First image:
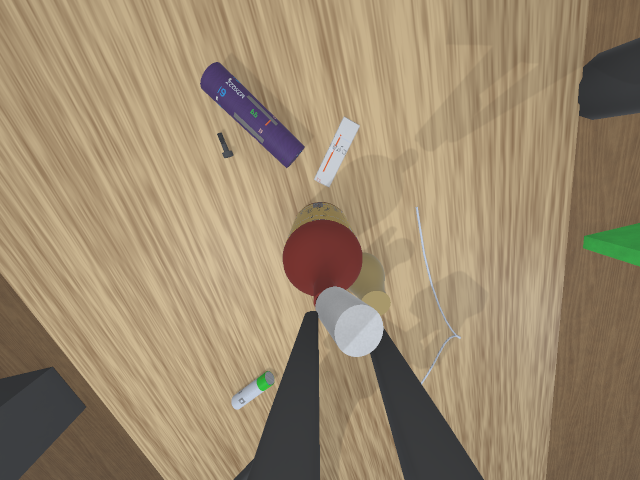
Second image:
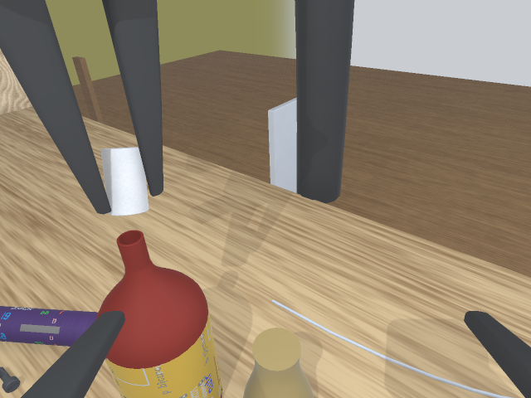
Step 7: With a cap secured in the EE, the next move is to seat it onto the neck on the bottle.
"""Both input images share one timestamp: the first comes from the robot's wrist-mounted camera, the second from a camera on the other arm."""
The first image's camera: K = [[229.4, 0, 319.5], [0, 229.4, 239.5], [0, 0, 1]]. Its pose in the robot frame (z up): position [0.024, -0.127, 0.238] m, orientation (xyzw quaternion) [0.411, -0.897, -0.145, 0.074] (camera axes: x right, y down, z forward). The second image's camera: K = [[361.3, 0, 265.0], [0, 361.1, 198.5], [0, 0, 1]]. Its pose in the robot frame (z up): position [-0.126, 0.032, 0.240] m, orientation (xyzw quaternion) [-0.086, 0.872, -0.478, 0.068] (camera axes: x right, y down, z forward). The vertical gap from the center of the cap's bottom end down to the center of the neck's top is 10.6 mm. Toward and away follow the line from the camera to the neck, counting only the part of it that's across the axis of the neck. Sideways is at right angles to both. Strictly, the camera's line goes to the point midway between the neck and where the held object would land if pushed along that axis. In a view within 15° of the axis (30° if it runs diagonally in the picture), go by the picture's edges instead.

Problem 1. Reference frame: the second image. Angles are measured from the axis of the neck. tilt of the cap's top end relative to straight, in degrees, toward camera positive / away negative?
-20°
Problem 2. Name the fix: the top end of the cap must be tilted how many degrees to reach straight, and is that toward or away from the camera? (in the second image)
20 degrees toward the camera
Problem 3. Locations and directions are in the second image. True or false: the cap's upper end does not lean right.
false
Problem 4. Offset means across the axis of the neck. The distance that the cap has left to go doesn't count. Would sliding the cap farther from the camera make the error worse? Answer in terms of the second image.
Yes
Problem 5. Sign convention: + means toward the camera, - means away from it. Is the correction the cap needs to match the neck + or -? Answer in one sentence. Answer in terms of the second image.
The correction is +.
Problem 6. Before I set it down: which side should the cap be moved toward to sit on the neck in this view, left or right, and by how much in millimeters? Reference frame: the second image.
Left, 2.8 millimeters
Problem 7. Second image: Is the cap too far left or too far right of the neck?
right
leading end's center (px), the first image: (334, 305)
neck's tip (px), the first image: (325, 301)
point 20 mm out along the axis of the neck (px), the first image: (326, 328)
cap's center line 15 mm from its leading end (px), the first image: (344, 316)
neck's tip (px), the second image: (130, 237)
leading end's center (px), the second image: (128, 211)
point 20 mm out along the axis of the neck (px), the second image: (119, 202)
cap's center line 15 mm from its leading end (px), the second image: (125, 180)
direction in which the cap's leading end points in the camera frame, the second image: [0.04, 0.98, 0.18]
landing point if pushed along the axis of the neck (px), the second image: (134, 229)
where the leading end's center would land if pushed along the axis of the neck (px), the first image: (332, 293)
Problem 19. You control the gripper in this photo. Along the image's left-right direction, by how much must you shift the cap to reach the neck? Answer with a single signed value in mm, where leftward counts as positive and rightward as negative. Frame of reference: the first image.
+4.2 mm
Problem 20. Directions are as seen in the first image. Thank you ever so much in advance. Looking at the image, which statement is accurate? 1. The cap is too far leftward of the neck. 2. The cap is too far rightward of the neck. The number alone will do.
2
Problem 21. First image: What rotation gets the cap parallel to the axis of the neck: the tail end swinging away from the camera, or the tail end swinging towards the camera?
away
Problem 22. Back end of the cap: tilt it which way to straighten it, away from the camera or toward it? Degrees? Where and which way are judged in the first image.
Away from the camera, 17°
